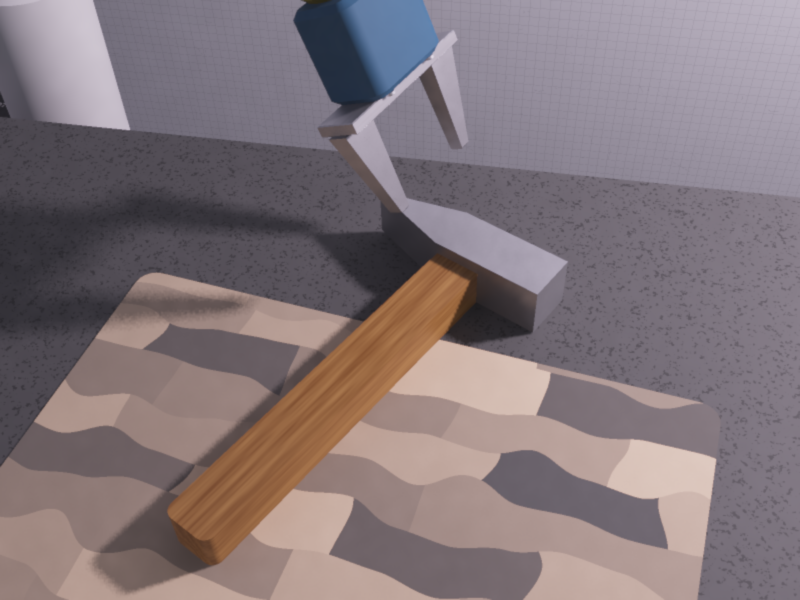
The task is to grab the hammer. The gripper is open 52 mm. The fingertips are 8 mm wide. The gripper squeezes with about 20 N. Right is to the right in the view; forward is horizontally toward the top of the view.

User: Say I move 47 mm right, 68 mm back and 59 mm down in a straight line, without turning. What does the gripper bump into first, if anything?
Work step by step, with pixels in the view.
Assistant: Path of the gripper's tip: [431, 176] to [528, 352]
Height above the table: 55 mm to -4 mm
After 51 mm, a finger hits the hammer at [494, 226].
Answer: The hammer
